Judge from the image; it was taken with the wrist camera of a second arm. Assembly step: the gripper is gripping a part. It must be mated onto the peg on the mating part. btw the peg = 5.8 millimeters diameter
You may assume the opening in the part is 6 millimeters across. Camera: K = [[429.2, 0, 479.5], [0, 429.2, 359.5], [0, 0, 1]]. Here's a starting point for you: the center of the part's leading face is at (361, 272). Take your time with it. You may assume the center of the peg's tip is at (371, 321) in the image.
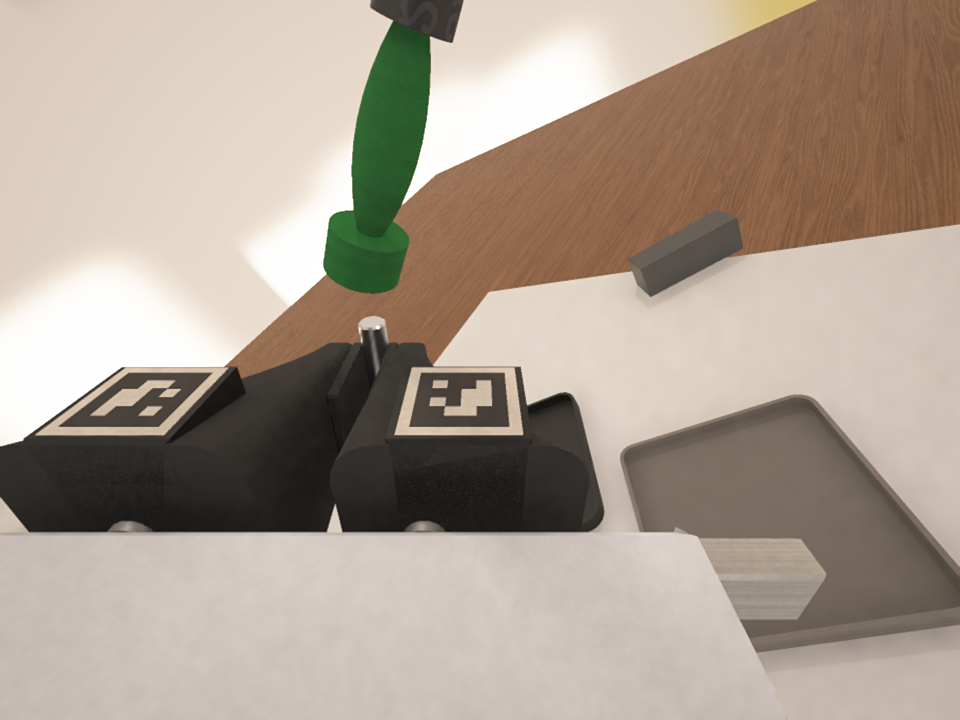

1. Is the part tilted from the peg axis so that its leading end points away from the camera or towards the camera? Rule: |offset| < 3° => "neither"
away

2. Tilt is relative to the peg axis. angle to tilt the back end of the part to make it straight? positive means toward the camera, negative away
-11°

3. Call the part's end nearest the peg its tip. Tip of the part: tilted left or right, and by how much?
Left by 18°
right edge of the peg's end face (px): (383, 320)
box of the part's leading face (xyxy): [322, 251, 398, 294]
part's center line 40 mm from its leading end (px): (410, 36)
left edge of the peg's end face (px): (359, 323)
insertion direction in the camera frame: [0.00, 0.82, 0.57]
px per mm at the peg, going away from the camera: 2.2
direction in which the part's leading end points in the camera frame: [-0.34, 0.71, 0.61]
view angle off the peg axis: 61°
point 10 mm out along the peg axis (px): (364, 278)
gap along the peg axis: 11.7 mm
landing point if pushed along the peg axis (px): (370, 323)
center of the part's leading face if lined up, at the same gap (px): (363, 270)
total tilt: 21°
